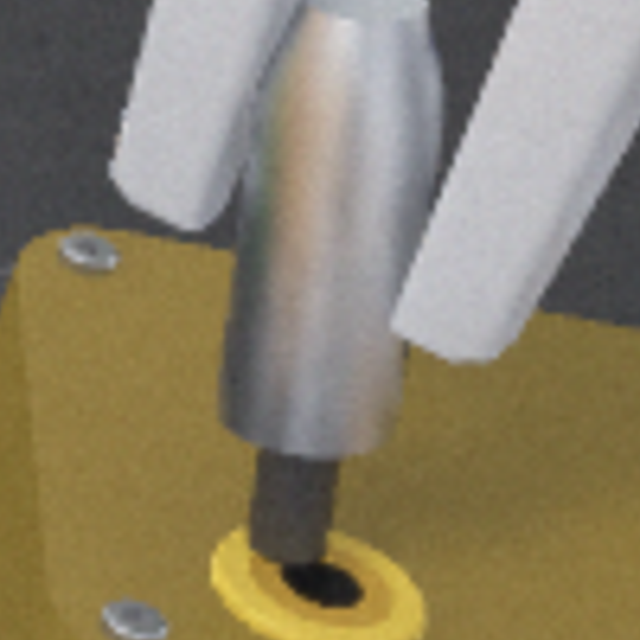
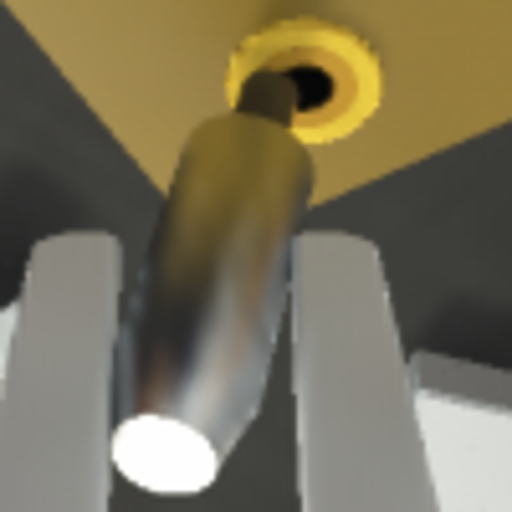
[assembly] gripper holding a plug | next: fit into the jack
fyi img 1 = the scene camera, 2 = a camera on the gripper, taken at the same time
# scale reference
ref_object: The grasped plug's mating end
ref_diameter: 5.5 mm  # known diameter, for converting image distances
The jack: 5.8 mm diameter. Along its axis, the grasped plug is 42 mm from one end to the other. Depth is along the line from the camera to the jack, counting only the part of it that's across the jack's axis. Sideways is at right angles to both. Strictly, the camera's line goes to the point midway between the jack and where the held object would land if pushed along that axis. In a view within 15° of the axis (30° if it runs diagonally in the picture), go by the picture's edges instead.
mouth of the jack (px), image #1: (321, 583)
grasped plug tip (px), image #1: (285, 553)
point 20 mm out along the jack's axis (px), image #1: (419, 353)
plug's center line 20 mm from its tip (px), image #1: (321, 300)
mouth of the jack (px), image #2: (304, 87)
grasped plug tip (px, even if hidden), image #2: (271, 87)
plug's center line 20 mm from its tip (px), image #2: (226, 239)
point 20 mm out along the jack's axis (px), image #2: (315, 244)
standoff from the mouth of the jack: 1 mm
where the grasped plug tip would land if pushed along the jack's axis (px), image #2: (271, 84)
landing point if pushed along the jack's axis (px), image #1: (283, 559)
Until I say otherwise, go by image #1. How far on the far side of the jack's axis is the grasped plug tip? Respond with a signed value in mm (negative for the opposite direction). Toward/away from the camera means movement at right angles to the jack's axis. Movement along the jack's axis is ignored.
1
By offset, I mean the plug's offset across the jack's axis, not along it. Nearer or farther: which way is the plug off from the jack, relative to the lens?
Farther
